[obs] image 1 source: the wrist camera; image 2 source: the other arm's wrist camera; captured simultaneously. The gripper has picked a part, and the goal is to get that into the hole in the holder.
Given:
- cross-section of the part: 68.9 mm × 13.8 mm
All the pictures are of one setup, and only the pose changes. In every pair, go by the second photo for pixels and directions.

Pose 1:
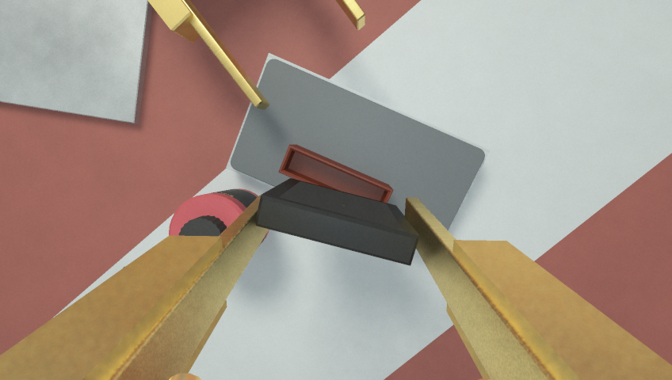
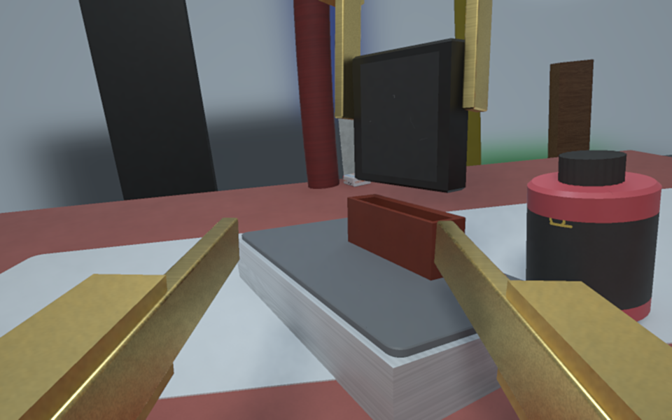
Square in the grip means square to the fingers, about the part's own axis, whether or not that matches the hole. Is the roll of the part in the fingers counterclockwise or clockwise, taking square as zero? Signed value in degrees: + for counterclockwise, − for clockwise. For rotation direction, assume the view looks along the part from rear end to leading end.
-14

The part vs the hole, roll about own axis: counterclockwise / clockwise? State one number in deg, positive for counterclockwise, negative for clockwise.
9

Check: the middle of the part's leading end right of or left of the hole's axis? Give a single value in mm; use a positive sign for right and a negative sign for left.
2.8

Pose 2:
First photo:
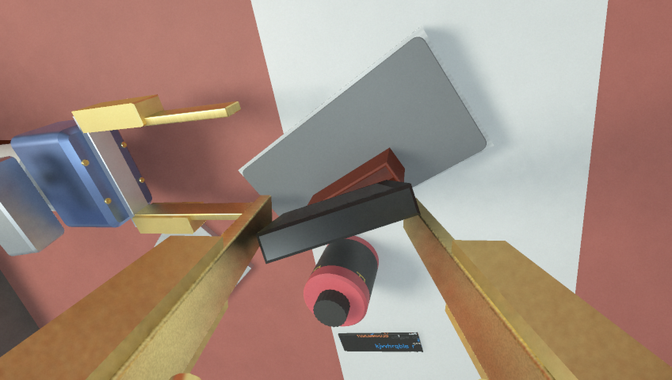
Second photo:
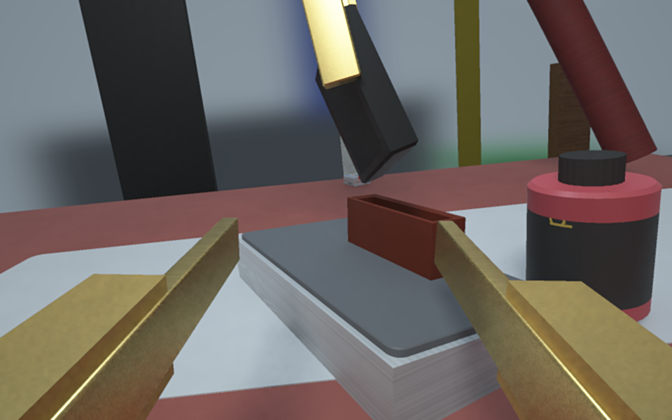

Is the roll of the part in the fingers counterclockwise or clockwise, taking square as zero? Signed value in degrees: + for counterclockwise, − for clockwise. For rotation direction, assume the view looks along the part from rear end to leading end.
19

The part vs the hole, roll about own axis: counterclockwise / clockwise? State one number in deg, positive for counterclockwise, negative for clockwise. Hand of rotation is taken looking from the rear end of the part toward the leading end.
-17

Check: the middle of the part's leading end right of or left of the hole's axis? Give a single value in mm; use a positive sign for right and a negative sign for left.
-6.5

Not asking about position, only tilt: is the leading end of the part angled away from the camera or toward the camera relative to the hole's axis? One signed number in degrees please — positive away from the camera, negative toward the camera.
-13

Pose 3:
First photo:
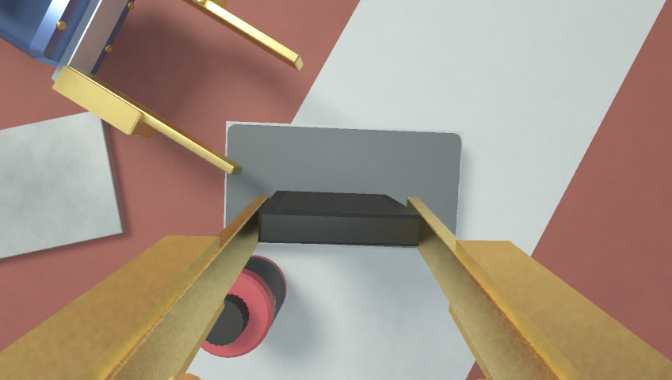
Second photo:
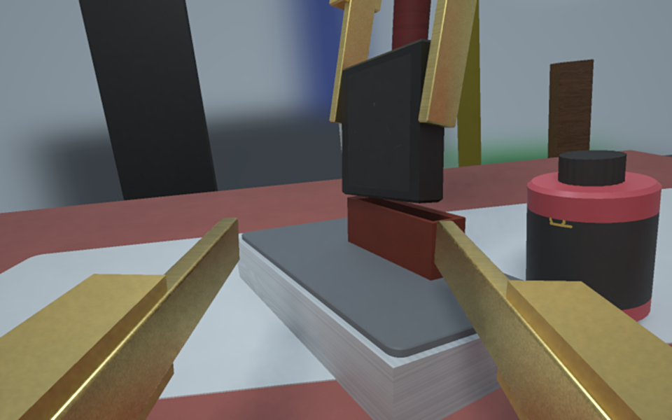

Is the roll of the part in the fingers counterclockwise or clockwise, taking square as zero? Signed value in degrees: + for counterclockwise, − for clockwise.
-2

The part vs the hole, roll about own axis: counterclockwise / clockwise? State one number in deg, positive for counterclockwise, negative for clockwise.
0

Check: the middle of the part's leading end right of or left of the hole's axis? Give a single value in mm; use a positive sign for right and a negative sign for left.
-6.8

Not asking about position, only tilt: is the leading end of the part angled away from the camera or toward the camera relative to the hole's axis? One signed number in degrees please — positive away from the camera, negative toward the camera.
-6
